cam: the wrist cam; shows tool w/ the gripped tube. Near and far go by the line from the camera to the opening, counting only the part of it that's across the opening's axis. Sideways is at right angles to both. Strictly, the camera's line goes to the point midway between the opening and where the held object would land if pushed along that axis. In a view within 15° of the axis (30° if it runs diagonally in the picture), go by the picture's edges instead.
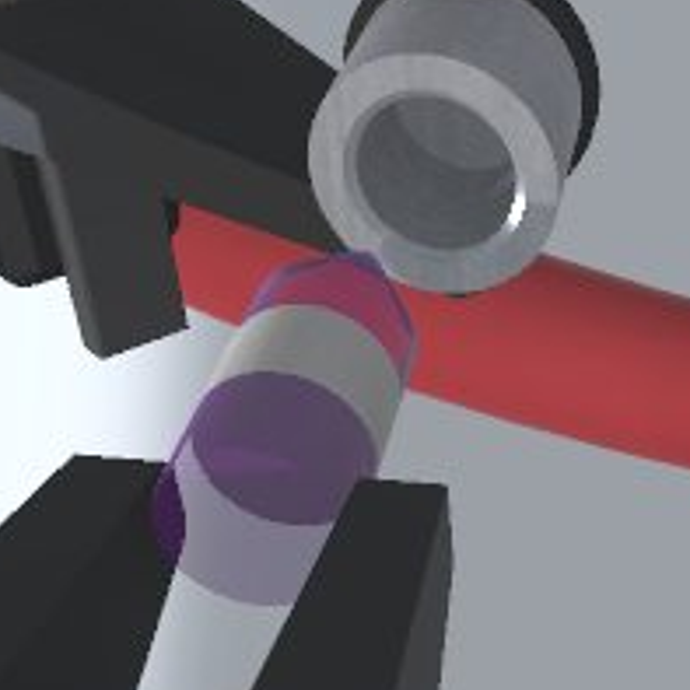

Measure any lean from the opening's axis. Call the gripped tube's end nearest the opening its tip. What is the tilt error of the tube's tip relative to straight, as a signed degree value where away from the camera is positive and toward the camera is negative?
+2.0°
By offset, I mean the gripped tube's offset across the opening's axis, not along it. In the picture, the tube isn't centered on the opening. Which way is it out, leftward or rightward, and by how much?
Leftward, 2.7 mm
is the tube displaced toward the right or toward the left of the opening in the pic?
toward the left
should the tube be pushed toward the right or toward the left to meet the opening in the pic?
toward the right
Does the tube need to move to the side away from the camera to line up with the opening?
No
